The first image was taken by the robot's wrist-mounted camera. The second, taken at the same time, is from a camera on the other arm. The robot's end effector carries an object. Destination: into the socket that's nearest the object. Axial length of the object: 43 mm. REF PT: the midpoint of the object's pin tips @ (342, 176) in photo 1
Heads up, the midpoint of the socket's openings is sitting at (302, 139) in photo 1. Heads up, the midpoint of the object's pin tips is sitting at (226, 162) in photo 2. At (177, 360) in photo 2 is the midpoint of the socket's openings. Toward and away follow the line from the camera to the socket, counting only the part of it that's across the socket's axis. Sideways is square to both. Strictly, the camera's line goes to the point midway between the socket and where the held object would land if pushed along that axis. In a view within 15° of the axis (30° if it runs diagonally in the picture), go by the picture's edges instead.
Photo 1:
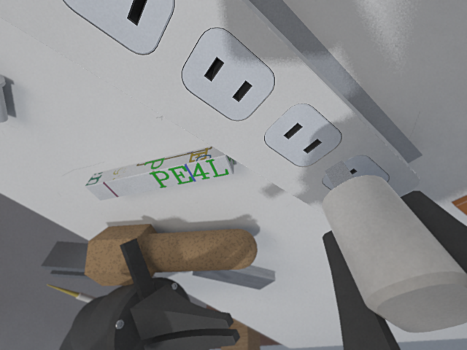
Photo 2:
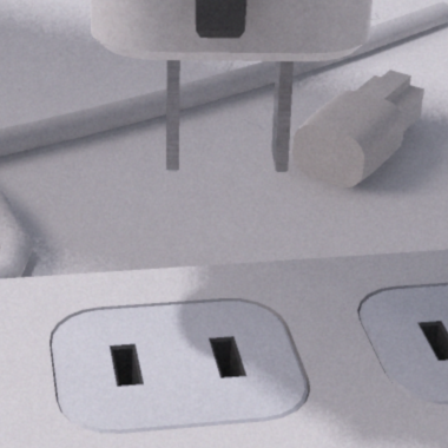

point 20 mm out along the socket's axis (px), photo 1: (313, 170)
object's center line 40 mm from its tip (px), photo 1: (419, 296)
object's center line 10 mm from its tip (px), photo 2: (228, 82)
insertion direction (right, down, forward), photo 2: [-0.03, 0.86, 0.51]
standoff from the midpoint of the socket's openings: 0.0244 m
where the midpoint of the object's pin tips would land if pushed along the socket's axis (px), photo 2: (216, 327)
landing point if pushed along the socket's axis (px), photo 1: (323, 137)

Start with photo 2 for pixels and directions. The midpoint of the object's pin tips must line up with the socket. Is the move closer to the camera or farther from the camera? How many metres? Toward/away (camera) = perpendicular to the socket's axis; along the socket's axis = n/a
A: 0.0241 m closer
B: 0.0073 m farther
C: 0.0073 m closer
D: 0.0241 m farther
C

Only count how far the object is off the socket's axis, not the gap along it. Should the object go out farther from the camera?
No

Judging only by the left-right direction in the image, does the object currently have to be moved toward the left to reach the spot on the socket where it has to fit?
Yes

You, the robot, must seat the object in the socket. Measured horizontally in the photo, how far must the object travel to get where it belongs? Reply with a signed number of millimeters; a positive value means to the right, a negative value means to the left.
-4.8 mm

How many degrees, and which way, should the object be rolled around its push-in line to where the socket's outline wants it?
9° counterclockwise.

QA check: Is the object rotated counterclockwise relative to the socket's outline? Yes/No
No

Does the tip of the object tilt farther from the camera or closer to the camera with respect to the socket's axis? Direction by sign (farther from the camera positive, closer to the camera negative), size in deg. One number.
-6

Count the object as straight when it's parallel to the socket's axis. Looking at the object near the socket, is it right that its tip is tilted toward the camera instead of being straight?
Yes
